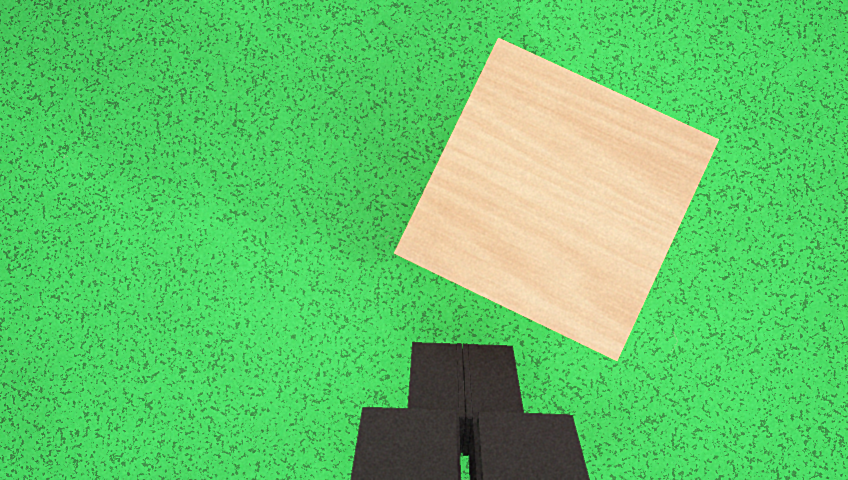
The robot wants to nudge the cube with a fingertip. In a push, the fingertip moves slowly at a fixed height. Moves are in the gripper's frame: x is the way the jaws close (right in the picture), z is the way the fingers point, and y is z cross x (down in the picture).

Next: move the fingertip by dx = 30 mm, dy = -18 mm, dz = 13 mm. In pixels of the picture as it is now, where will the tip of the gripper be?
[558, 294]

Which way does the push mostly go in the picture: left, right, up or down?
right

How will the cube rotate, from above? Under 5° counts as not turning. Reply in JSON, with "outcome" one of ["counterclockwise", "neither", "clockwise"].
{"outcome": "counterclockwise"}
